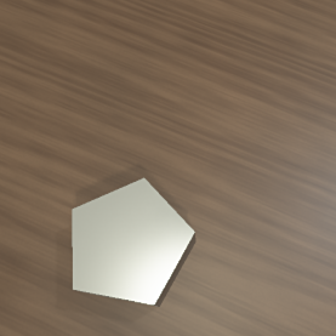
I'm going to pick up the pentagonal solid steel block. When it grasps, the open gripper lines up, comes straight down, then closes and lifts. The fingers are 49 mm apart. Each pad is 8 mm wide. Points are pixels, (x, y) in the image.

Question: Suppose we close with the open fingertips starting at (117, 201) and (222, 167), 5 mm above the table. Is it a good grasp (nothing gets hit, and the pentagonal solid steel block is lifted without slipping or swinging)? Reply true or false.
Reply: false
